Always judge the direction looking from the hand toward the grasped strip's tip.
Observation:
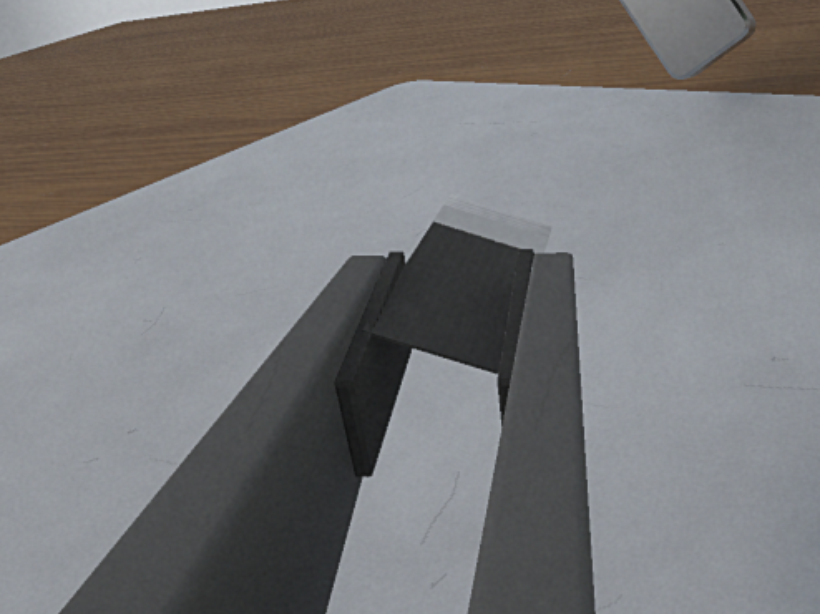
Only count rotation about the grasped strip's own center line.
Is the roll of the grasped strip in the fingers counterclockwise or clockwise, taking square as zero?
clockwise
